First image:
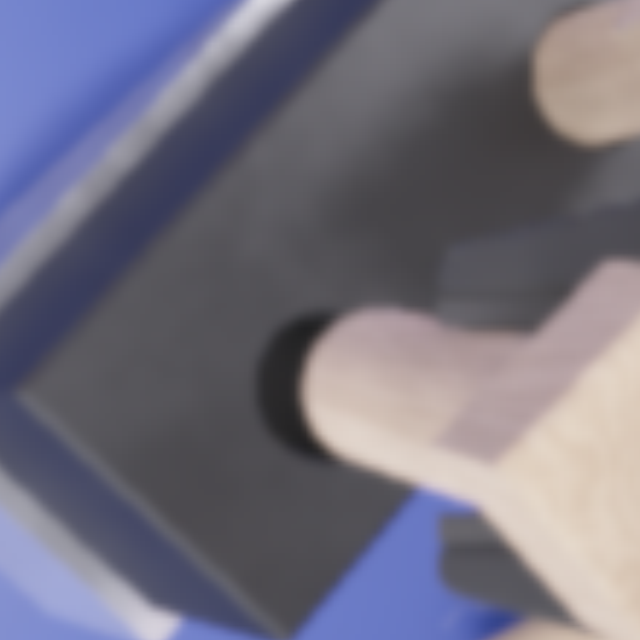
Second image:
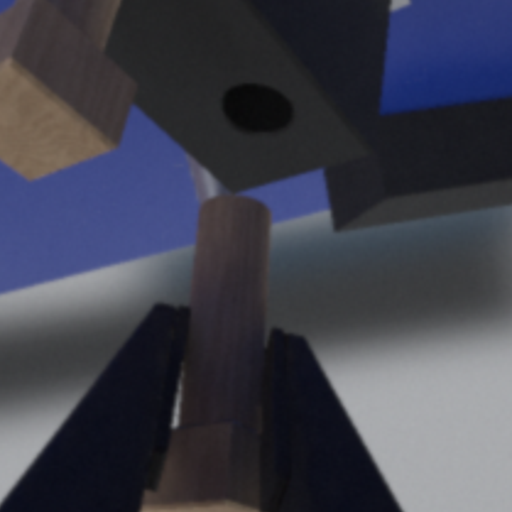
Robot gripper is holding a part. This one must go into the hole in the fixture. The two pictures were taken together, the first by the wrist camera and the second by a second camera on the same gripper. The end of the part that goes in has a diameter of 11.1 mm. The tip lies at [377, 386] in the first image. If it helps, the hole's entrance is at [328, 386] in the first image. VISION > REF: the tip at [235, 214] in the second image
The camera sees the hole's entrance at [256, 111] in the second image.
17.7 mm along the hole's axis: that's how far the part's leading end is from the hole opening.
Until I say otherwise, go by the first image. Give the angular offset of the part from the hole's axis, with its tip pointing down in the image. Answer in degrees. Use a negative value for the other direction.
-6

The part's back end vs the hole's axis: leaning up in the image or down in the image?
down

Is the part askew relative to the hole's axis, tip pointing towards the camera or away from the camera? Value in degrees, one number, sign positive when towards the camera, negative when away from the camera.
-1

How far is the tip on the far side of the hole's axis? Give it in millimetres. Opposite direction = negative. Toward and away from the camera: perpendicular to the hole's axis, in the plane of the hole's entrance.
-3

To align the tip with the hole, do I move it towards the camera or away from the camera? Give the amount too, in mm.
away, 3 mm
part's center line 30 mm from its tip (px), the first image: [559, 435]
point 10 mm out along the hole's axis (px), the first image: [376, 385]
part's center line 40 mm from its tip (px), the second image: [214, 481]
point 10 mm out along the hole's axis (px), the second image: [246, 161]
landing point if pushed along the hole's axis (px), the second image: [253, 123]
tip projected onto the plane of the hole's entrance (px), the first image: [292, 388]
